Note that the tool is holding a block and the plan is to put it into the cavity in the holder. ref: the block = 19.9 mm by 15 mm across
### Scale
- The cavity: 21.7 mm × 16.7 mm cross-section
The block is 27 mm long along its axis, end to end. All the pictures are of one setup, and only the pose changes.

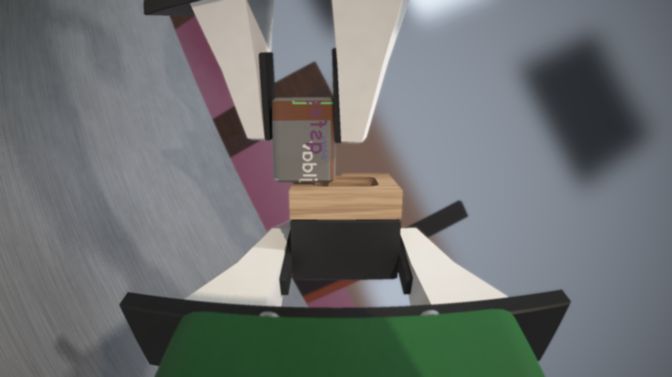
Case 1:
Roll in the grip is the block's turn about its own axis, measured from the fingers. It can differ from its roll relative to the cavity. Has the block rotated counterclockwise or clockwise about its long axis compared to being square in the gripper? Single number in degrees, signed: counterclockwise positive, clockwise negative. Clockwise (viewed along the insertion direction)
+17
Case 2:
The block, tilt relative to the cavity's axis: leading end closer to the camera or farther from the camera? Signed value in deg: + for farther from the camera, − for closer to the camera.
+2
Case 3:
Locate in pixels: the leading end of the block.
x=305, y=177
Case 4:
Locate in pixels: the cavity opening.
x=344, y=181
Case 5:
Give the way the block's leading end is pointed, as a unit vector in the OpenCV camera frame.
[-0.01, 0.97, 0.25]

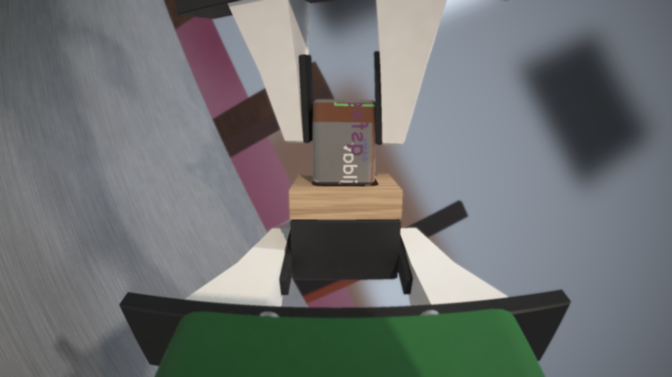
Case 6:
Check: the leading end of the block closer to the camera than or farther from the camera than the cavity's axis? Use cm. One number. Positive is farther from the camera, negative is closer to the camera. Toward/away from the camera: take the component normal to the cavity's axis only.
-0.01
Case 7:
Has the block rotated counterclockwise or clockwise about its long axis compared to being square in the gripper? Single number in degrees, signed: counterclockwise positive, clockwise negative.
+16
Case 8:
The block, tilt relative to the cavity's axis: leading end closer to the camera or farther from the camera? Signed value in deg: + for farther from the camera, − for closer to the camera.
0
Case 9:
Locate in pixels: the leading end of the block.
x=343, y=180
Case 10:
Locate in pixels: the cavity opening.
x=344, y=181
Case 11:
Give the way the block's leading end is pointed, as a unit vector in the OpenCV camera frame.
[-0.01, 0.98, 0.21]

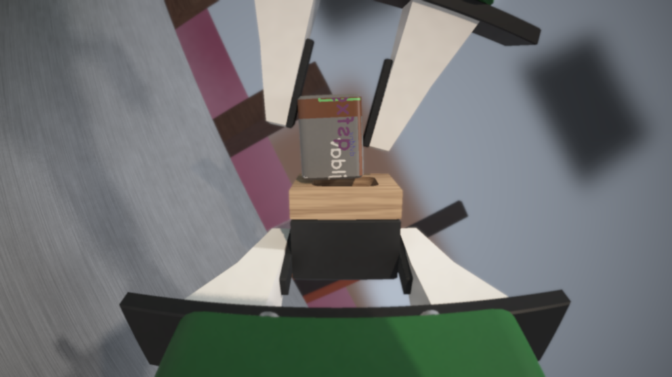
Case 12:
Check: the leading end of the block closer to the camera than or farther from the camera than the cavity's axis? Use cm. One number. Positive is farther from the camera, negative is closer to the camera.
+0.05
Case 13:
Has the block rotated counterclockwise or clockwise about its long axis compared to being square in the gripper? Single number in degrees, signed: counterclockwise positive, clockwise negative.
+1
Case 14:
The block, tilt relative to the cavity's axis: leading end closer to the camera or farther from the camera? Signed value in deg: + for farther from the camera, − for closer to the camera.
+3
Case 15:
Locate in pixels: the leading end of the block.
x=333, y=174
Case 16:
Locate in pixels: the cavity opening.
x=344, y=181
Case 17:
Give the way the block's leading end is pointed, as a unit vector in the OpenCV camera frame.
[0.04, 0.97, 0.26]

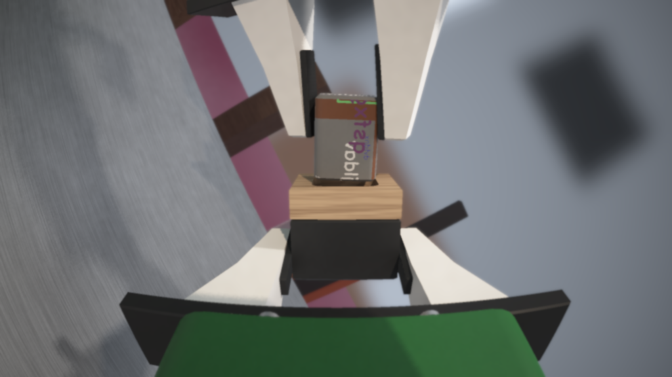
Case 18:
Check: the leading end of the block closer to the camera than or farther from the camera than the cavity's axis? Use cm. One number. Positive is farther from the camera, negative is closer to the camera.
+0.02
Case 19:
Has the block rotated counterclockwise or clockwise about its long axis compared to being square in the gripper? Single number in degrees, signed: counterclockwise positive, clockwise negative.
+22
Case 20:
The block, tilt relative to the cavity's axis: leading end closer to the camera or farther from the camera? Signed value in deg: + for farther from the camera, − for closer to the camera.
+6
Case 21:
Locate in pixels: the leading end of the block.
x=344, y=174
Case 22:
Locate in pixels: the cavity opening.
x=344, y=181
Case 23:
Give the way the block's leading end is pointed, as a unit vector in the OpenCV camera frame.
[-0.03, 0.95, 0.31]

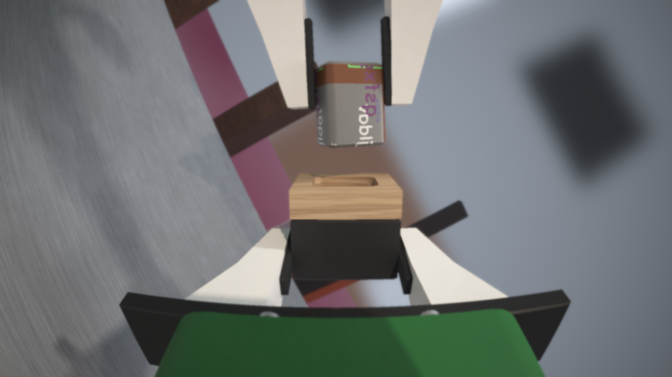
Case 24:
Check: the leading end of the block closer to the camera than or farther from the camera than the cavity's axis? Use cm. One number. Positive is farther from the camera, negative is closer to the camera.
+0.03
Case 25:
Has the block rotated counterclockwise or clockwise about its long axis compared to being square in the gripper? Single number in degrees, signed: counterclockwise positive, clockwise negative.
+21
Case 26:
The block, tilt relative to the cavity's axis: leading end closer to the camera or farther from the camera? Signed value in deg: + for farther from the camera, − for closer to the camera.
-1
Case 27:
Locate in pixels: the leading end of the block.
x=351, y=145
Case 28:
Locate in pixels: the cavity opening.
x=344, y=181
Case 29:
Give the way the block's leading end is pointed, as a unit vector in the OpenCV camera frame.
[0.04, 0.98, 0.19]

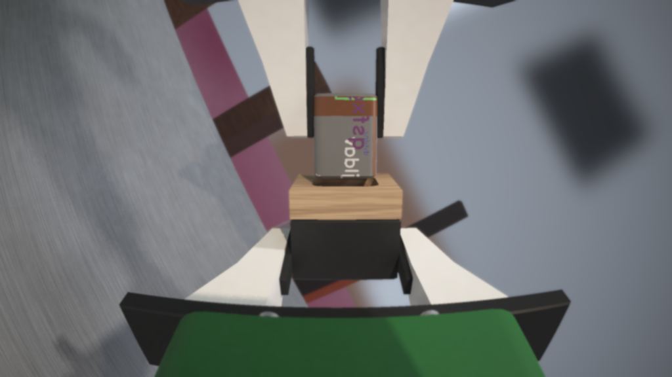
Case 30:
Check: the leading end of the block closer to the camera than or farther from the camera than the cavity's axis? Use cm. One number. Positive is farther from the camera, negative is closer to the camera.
0.00
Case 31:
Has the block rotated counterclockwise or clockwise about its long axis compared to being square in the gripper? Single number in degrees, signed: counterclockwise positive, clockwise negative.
0
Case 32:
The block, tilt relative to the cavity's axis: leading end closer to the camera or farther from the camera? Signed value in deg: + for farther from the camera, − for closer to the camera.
0
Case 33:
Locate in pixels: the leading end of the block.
x=344, y=174
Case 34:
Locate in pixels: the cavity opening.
x=344, y=181
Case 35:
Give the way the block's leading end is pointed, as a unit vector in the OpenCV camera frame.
[0.00, 0.98, 0.21]

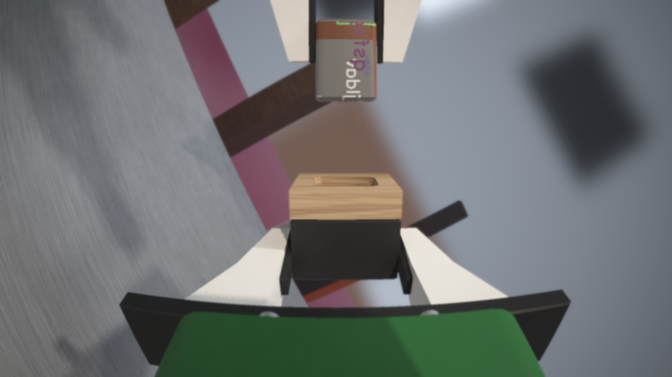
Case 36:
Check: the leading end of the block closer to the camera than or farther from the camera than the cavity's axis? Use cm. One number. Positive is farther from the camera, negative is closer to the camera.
+0.35
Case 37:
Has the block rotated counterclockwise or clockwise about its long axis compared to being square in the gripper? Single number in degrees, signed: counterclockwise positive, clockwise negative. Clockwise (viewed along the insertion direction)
0
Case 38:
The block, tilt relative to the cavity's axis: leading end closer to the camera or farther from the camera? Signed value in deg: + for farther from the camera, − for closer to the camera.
0
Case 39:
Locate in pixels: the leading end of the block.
x=345, y=100
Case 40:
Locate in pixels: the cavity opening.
x=344, y=181
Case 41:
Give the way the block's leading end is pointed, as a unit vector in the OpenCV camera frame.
[0.00, 0.98, 0.20]

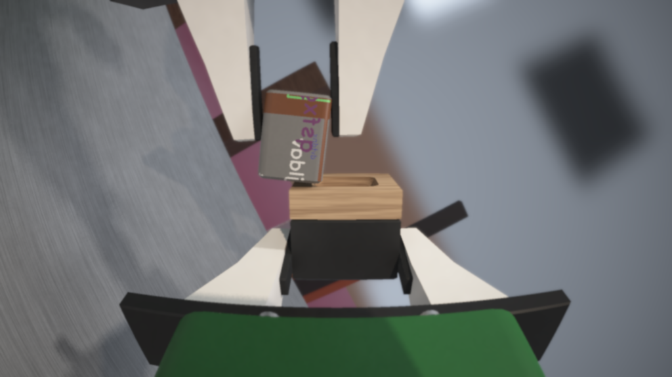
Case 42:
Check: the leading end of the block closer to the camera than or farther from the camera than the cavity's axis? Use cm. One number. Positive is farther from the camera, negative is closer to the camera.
-0.48
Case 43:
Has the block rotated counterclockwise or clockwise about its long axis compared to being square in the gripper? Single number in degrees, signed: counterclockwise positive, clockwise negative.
0
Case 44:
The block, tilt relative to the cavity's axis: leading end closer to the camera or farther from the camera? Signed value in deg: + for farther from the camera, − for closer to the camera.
-1
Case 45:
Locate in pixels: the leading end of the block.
x=290, y=177
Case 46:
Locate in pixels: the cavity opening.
x=344, y=181
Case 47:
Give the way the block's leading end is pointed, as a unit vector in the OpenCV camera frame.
[-0.12, 0.97, 0.19]
